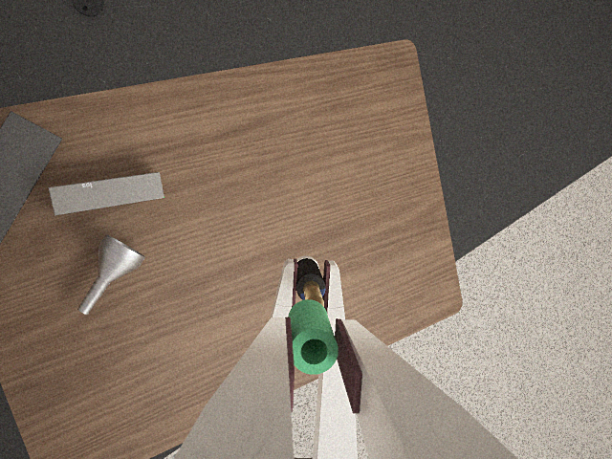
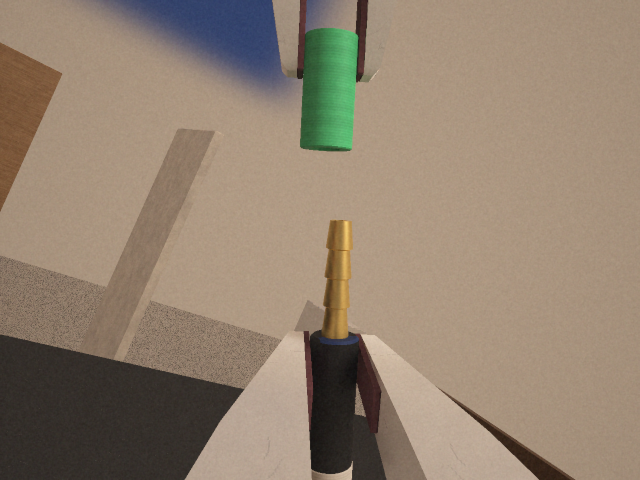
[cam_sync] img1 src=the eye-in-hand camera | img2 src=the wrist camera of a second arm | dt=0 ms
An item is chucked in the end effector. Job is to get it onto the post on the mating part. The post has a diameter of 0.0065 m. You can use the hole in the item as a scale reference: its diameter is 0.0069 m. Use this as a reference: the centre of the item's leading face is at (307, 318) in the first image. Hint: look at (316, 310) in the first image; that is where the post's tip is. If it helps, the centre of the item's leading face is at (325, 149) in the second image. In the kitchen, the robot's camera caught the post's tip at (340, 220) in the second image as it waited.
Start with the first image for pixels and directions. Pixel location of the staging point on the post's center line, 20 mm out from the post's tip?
(322, 330)
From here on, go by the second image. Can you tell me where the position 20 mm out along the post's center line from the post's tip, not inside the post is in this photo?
(345, 134)
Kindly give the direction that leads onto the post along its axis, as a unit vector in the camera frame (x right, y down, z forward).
[-0.05, 0.99, 0.09]
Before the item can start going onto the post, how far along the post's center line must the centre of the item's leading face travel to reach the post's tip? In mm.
16.6 mm
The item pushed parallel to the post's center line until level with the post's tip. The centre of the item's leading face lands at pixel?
(322, 219)
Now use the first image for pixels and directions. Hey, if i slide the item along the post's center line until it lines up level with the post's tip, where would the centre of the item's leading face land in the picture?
(304, 302)
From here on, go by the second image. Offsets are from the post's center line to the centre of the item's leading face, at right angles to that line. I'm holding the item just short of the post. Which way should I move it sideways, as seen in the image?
Right.
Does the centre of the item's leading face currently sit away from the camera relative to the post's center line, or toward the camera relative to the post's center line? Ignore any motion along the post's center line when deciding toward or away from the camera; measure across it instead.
Away
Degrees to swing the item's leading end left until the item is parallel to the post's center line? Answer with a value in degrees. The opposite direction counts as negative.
-0.1
